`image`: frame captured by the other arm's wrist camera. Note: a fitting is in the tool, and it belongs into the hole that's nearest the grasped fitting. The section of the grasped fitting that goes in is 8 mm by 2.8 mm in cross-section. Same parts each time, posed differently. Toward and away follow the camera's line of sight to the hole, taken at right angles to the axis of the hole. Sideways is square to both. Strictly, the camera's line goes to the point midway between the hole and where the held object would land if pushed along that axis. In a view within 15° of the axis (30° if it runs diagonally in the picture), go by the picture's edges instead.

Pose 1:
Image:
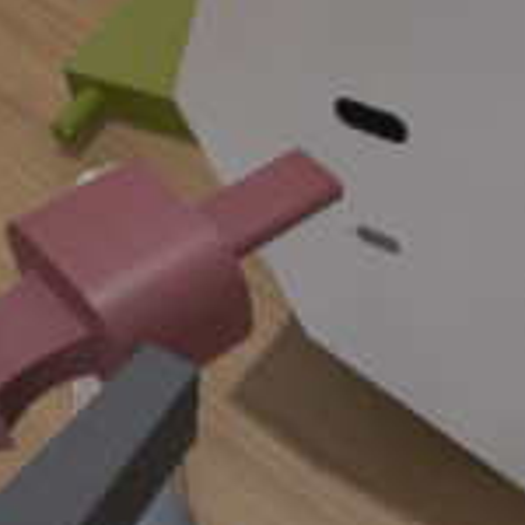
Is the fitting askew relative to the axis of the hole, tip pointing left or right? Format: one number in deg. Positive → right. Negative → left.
17
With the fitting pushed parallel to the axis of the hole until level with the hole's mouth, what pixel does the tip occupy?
(382, 98)

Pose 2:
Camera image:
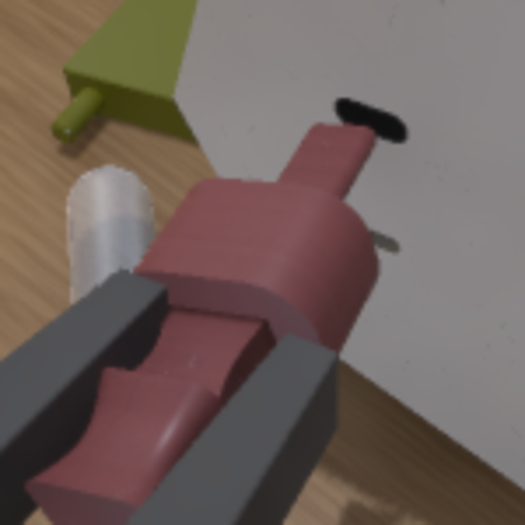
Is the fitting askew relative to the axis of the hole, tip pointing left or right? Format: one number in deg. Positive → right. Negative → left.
-7
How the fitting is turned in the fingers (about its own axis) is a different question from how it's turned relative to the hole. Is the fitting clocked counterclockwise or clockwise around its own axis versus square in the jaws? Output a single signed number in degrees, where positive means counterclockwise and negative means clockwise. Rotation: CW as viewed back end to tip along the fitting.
12
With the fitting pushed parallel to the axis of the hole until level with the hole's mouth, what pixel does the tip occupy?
(364, 110)

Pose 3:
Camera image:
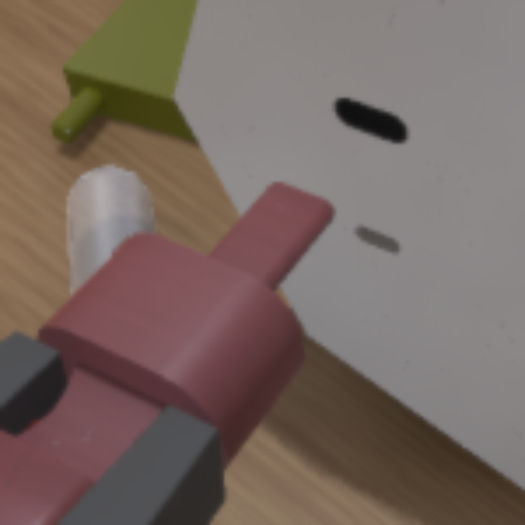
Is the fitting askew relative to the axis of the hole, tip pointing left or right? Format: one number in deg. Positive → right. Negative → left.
0
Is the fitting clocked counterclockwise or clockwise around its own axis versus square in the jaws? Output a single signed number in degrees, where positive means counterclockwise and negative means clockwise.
0
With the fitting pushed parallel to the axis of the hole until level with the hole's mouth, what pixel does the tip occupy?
(370, 120)

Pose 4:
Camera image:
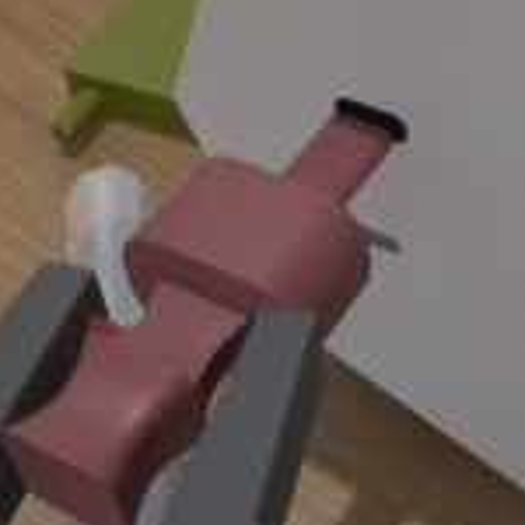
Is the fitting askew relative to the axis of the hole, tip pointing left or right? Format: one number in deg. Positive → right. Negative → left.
-1
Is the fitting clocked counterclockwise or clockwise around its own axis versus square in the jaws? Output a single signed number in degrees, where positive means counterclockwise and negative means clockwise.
-1
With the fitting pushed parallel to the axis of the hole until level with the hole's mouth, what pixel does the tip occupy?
(370, 120)

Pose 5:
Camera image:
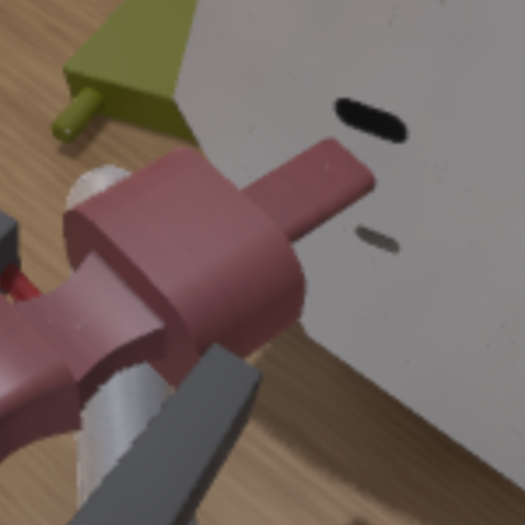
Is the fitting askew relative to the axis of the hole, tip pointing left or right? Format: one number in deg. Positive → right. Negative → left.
15
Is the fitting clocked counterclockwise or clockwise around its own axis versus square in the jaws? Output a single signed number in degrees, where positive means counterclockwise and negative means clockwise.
5
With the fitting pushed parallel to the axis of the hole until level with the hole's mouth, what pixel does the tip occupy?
(385, 122)

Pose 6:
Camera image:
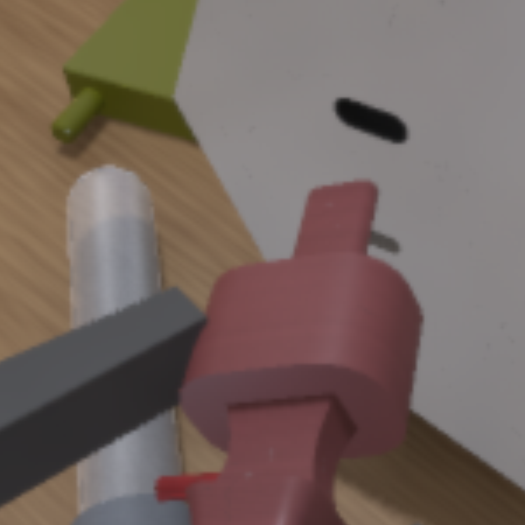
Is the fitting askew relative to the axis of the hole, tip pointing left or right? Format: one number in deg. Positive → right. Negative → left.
-19
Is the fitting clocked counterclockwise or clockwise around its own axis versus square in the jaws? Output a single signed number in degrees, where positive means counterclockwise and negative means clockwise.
18
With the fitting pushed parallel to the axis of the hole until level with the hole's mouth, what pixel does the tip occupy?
(386, 139)

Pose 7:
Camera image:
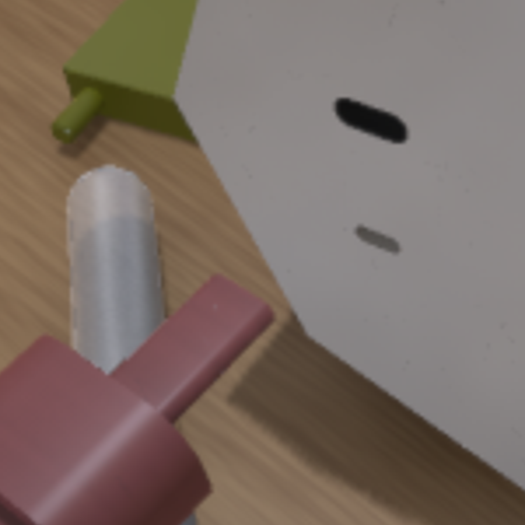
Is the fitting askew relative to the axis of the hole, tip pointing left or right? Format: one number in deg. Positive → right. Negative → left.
5
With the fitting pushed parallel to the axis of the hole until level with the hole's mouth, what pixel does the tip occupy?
(389, 123)
